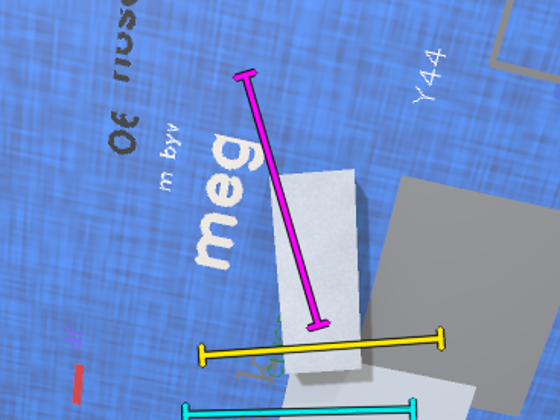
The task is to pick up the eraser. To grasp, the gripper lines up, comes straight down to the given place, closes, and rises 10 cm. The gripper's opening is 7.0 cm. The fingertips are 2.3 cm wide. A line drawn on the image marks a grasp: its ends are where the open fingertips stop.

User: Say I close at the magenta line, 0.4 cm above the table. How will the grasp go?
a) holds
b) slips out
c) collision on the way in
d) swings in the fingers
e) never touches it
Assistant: c
